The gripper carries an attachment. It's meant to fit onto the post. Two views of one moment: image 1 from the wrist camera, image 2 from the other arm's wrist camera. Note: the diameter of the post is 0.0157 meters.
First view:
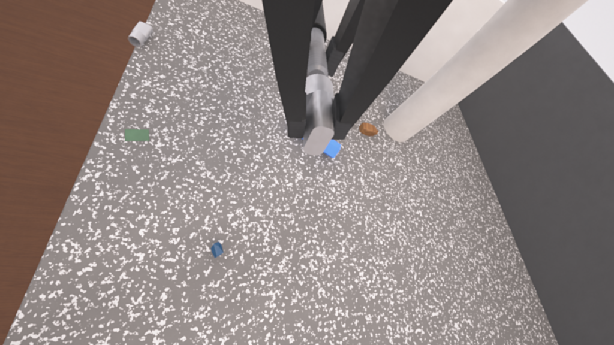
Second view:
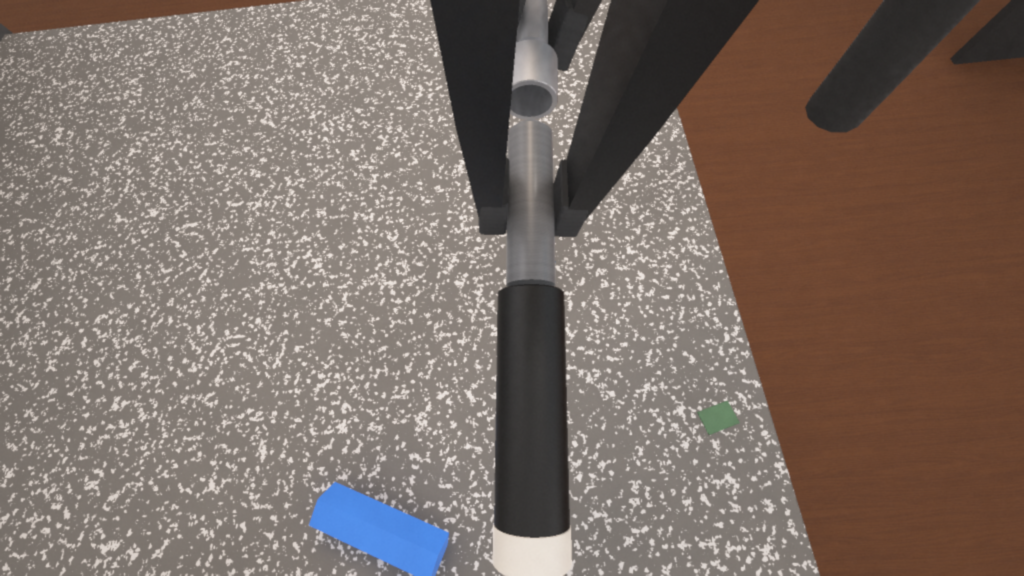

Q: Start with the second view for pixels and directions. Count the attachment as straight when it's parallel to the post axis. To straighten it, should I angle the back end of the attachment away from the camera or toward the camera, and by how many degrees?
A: Toward the camera, 2 degrees
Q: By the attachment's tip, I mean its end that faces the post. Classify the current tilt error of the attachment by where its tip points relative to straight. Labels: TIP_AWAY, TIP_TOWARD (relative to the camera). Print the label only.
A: TIP_TOWARD
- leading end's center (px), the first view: [317, 88]
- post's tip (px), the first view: [316, 77]
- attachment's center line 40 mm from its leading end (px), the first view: [317, 134]
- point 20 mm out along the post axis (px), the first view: [317, 96]
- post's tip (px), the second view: [530, 130]
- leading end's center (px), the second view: [529, 101]
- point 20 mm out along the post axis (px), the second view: [529, 81]
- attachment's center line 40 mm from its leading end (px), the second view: [530, 14]
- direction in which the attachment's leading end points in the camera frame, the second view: [-0.02, 0.96, -0.27]
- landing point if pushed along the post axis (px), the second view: [529, 130]
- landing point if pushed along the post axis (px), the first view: [316, 77]
